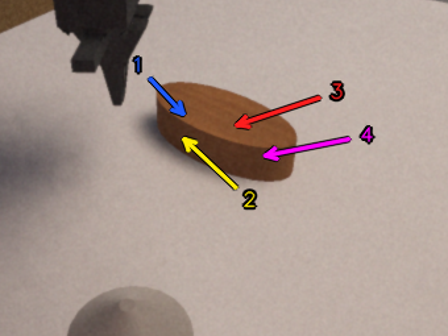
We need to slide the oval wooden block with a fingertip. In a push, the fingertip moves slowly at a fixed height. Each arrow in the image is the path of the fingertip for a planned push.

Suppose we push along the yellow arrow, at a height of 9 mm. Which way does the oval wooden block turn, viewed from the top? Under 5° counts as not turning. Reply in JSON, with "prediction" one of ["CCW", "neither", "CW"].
{"prediction": "CW"}
